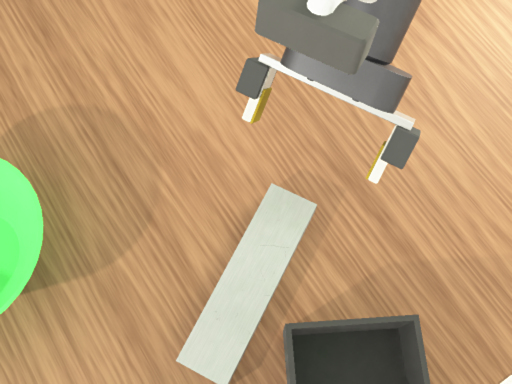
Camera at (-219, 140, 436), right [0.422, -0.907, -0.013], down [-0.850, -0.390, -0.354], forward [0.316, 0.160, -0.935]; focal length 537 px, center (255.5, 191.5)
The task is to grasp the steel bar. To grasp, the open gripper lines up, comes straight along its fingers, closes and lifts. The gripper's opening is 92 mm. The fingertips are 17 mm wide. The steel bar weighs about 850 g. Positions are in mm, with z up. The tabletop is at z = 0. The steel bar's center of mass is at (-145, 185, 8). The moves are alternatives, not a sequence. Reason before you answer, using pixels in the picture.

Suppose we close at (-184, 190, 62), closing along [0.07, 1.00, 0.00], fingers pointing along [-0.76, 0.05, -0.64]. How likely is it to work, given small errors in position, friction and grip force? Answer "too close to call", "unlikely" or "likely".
Open fingertips: (162, 281) and (277, 346)
Their height above the table: 62 mm
Way in: clear.
Between the pads: nothing. They close 52 mm to the side of it.
Answer: unlikely

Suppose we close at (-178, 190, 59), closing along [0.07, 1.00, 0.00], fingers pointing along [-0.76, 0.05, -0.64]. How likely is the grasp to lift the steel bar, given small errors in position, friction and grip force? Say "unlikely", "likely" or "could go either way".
Open fingertips: (166, 274) and (280, 339)
Their height above the table: 59 mm
Way in: clear.
Between the pads: nothing. They close 48 mm to the side of it.
Answer: unlikely

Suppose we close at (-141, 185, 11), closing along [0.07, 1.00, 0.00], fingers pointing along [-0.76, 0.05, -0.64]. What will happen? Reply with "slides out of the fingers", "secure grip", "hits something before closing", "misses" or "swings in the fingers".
Open fingertips: (203, 248) and (304, 303)
Their height above the table: 11 mm
Way in: clear.
The fingers overlap it by 18 mm from their tips.
Width at the pads: 42 mm
Once gripped, the pads press on it head-on.
Weight: about 850 g
Center of mass: (250, 280)
The pads can hold that.
Answer: secure grip

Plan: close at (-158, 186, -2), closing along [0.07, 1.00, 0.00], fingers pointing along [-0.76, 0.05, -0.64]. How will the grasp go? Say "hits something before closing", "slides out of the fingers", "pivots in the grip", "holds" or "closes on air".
Open fingertips: (194, 270) and (293, 325)
Their height above the table: -2 mm
Way in: a finger hits the table at (202, 255).
Answer: hits something before closing
